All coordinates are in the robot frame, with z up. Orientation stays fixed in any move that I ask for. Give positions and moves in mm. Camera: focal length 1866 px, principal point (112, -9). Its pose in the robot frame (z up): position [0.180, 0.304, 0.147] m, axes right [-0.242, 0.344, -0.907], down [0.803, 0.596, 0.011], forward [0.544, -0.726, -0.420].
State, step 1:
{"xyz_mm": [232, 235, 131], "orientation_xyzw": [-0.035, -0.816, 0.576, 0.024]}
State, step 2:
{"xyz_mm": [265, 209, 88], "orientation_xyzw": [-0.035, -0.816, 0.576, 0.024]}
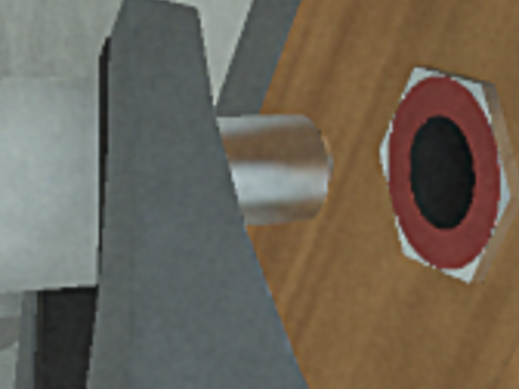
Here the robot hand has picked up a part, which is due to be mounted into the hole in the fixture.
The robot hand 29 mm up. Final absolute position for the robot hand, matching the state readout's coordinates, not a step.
[265, 209, 117]
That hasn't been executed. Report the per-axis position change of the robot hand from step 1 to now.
[33, -26, -43]
